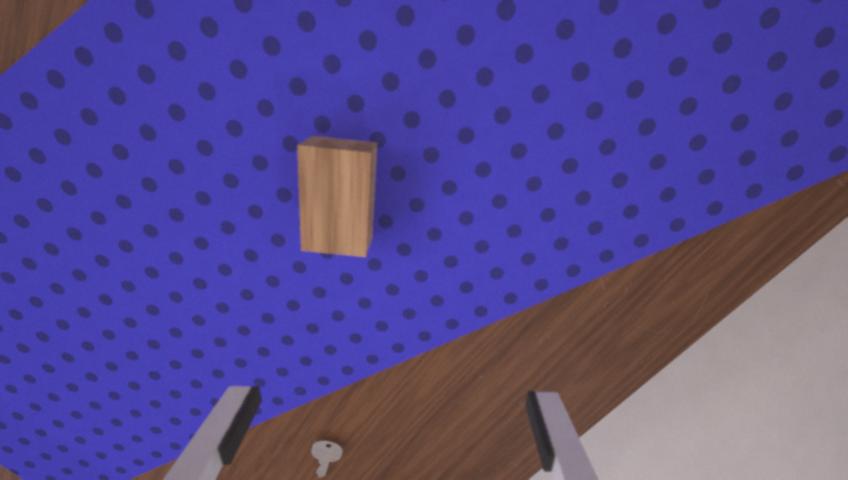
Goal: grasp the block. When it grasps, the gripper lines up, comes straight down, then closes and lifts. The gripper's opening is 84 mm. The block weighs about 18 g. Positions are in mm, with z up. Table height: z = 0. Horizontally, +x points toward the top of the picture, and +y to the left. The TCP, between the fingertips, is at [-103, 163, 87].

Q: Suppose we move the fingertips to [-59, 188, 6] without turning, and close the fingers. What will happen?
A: It's held firmly, and lifts cleanly.

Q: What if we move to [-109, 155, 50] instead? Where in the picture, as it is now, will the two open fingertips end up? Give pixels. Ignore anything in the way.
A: [319, 331] and [523, 335]

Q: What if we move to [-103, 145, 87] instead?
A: [319, 393] and [584, 398]

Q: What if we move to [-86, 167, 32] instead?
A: [297, 262] and [493, 265]
